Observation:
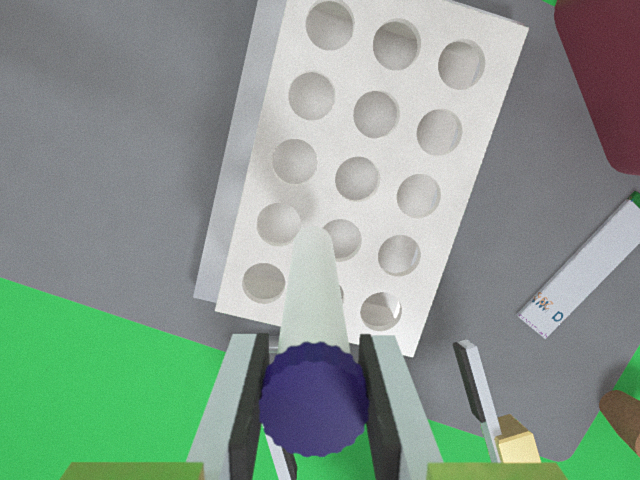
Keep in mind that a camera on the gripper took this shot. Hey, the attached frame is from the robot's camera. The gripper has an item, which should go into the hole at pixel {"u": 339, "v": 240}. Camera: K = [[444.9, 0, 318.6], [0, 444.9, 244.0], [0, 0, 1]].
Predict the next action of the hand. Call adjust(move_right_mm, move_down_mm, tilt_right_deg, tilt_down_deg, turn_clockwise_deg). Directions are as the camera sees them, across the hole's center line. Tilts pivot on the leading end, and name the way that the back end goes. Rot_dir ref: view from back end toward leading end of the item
adjust(11.9, 2.5, 1, -2, 0)
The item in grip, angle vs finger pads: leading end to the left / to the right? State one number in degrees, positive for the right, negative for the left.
0.0
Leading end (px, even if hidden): (313, 244)
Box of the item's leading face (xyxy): [295, 227, 330, 261]
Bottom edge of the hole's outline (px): (339, 261)
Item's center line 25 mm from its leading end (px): (313, 264)
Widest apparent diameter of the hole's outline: 44 px
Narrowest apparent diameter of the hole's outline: 42 px
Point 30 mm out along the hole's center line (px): (347, 260)
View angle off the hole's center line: 14.5 deg
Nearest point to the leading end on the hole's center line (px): (343, 250)
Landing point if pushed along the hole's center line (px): (312, 235)
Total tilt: 2.2 deg
